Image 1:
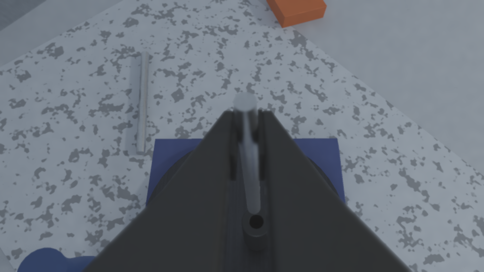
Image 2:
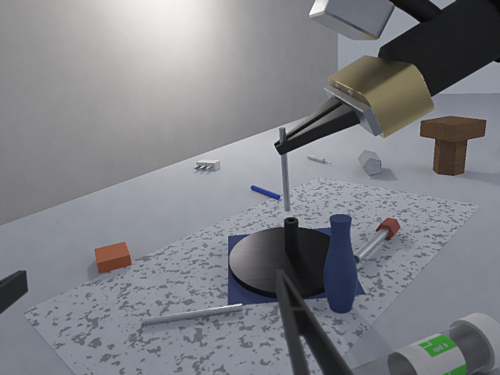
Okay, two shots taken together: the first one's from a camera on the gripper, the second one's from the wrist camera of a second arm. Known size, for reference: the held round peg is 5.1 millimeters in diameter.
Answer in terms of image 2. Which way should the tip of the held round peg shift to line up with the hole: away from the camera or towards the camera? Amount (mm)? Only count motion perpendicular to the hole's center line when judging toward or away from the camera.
away, 1.2 mm
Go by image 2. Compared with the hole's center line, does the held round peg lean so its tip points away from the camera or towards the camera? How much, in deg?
away, 1 degree
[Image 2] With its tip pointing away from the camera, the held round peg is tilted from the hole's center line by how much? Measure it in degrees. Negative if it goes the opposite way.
1
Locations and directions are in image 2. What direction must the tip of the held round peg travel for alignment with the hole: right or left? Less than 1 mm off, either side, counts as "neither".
right
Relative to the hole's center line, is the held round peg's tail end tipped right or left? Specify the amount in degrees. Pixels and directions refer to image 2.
left, 2 degrees
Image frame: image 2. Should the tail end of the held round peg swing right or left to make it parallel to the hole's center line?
right
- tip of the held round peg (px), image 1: (253, 207)
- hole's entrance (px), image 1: (256, 221)
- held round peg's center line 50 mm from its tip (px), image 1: (248, 147)
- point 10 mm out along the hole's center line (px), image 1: (256, 214)
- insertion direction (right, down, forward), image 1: [0.04, 0.47, 0.88]
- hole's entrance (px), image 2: (291, 220)
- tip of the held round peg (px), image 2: (287, 210)
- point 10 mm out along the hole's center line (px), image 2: (290, 209)
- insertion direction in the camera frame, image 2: [0.07, 0.92, 0.39]
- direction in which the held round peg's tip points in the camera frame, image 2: [0.10, 0.91, 0.41]
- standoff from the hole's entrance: 10.1 mm
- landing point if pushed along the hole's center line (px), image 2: (287, 220)
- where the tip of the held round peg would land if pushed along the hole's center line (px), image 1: (254, 214)
